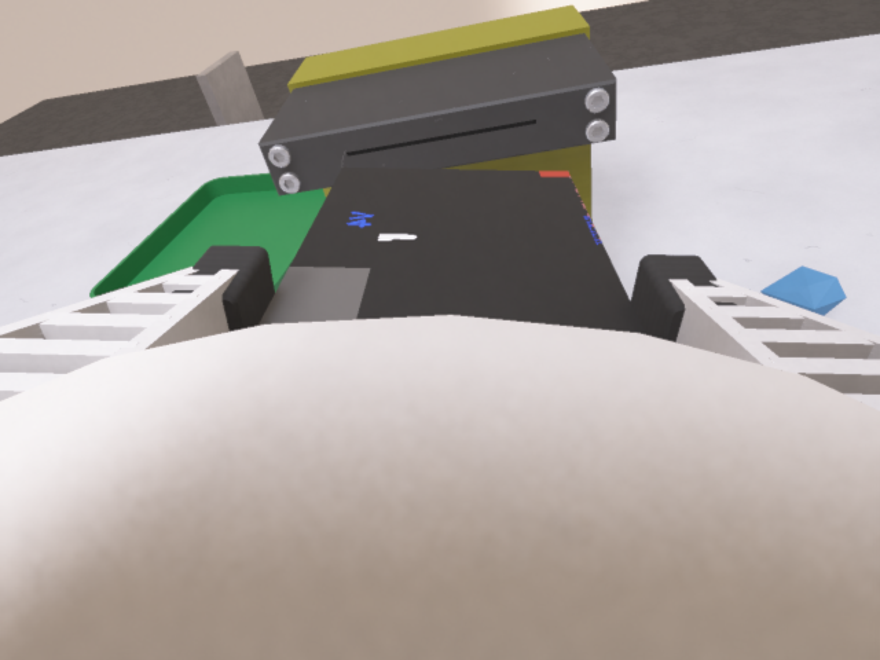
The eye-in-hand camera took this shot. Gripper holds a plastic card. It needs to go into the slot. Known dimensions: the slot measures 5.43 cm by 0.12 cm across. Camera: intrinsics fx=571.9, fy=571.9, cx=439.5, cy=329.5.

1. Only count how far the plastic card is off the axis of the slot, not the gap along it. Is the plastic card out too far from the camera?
No
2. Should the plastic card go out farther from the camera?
Yes
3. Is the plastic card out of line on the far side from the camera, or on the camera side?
On the camera side, 3.5 mm.
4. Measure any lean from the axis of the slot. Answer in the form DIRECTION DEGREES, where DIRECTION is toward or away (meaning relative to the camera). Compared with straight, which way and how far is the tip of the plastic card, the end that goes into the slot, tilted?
away 6.4
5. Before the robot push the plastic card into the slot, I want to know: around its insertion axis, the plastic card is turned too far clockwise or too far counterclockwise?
Too far clockwise
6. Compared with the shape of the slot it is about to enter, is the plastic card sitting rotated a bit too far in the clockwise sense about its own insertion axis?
Yes
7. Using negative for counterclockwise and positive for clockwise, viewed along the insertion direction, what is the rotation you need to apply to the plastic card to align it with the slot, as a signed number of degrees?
-10.8°
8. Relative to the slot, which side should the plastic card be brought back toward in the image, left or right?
Left
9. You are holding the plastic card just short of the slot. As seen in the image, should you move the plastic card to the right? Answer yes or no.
No
